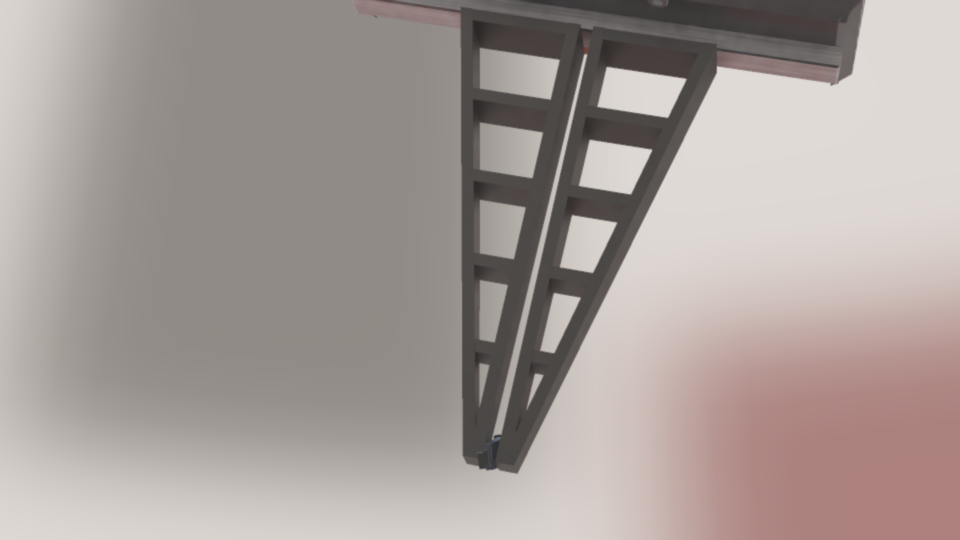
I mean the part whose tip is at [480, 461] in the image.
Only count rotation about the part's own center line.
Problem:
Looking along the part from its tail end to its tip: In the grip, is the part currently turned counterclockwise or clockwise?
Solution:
Clockwise
